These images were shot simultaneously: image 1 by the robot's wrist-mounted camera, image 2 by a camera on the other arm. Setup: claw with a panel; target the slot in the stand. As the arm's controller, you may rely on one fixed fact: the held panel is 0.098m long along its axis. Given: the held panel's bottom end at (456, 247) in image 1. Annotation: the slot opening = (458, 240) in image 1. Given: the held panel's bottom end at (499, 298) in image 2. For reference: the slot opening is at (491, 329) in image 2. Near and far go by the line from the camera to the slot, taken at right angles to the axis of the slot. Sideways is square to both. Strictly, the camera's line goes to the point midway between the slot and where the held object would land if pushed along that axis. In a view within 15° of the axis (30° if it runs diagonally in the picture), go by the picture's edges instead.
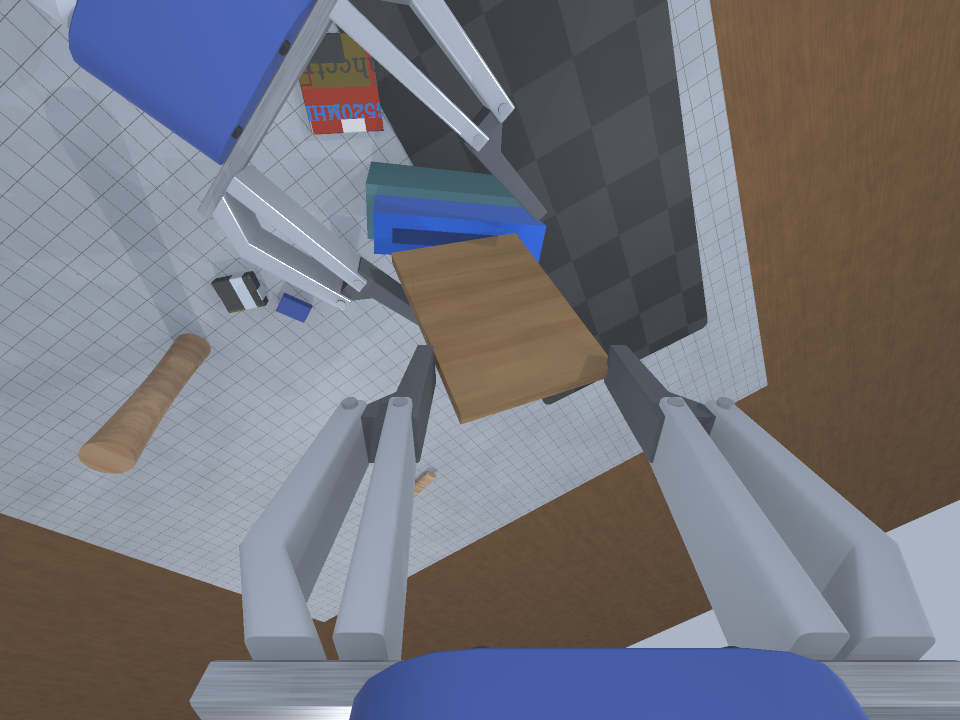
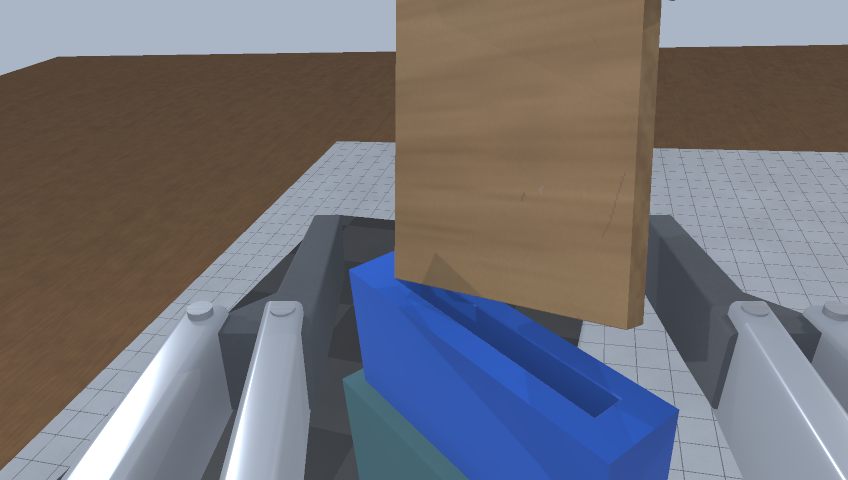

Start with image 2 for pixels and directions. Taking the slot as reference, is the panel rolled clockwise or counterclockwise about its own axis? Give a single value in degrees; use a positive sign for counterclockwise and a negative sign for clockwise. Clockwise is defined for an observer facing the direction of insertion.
7
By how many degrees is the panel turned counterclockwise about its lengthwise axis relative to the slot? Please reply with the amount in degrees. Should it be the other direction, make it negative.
7
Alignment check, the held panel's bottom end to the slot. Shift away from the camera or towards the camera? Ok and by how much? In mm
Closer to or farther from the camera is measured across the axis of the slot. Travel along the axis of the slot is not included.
away, 1.5 mm
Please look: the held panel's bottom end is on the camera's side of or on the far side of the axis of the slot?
camera's side
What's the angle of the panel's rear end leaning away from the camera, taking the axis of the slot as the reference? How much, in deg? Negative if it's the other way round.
22
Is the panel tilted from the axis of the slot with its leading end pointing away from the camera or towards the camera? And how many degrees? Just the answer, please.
towards, 22 degrees
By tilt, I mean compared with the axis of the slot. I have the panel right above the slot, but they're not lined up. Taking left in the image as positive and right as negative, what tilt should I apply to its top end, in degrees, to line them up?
2°
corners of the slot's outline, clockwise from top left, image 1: (392, 228), (520, 237), (518, 251), (392, 243)
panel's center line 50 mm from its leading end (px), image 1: (494, 312)
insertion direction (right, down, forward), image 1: [-0.19, -0.56, 0.80]
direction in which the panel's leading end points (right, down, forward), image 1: [-0.38, -0.75, 0.54]
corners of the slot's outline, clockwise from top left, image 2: (396, 279), (419, 269), (620, 398), (594, 416)
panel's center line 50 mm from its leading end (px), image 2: (505, 80)
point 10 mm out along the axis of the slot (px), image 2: (490, 296)
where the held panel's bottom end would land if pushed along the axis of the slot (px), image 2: (500, 333)
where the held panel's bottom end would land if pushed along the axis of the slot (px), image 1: (453, 241)
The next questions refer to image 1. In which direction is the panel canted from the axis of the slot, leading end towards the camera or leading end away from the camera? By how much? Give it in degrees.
towards, 22 degrees
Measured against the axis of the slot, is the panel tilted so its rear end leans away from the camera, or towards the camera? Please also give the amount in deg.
away, 22 degrees
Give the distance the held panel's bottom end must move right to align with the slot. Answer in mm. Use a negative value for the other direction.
2.5
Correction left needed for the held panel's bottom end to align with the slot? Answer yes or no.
no
